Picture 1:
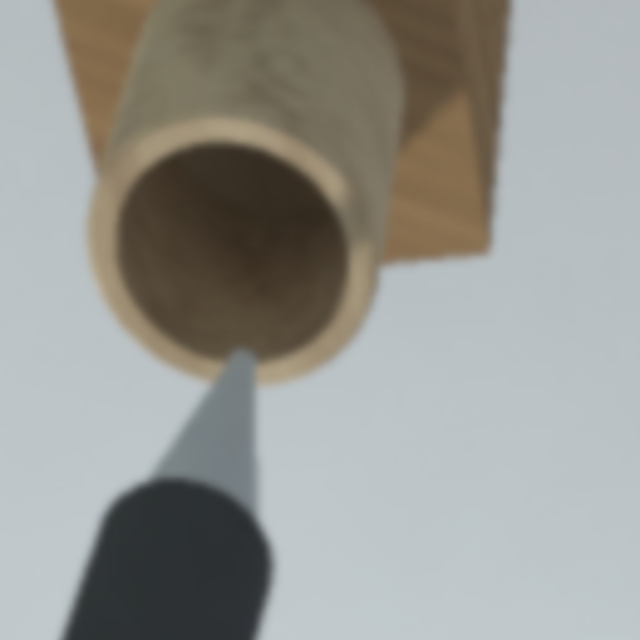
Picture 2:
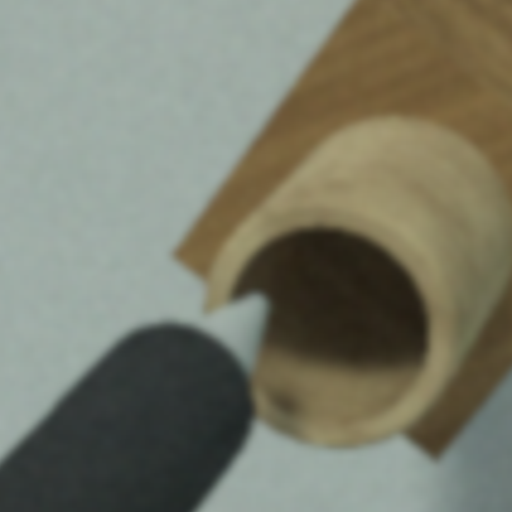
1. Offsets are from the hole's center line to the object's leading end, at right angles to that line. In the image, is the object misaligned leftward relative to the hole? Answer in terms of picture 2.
Yes
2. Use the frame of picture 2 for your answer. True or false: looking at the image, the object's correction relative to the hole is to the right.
True
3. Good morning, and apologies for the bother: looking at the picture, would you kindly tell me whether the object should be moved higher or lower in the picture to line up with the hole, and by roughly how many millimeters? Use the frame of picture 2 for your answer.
Lower, by 2 mm
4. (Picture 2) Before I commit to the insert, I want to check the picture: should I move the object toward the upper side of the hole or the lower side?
Move it toward the lower side in the picture.
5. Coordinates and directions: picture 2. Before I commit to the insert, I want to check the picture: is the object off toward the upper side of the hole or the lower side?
It's off toward the upper side in the picture.
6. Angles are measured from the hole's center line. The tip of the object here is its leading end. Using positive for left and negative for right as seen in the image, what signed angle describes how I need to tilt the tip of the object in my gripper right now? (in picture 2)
-2°
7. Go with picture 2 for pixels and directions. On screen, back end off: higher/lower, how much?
Higher, 2°
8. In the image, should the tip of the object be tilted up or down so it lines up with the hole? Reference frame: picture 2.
up
